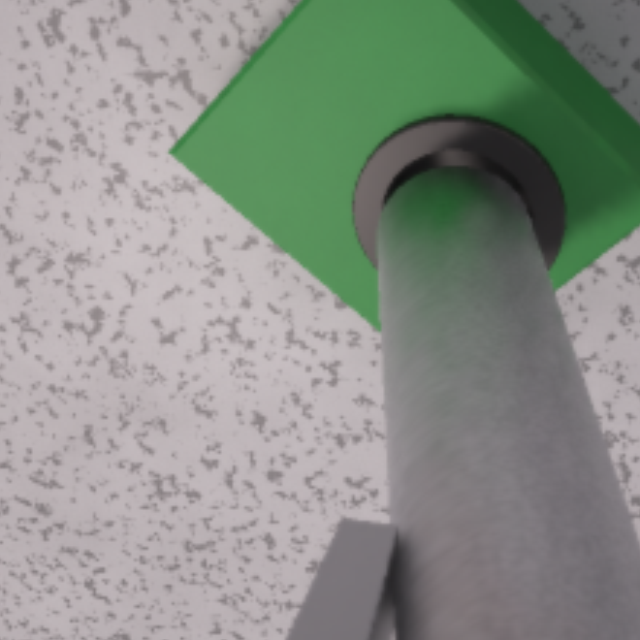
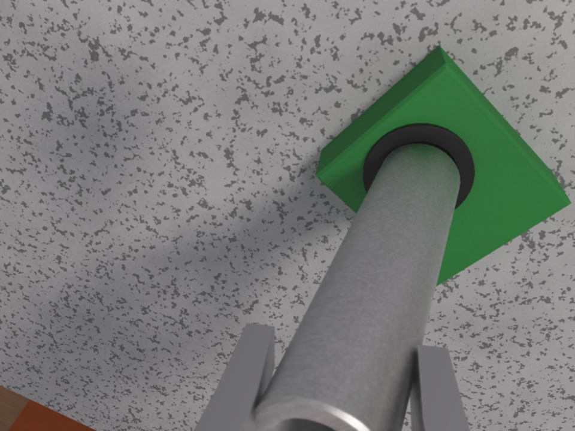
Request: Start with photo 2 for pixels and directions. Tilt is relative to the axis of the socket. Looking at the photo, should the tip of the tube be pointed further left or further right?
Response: It should be pointed further left.
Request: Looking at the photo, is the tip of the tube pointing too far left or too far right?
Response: It's pointing too far right.
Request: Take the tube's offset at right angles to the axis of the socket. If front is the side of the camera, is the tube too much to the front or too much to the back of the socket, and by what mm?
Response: Too much to the front, 1 mm.
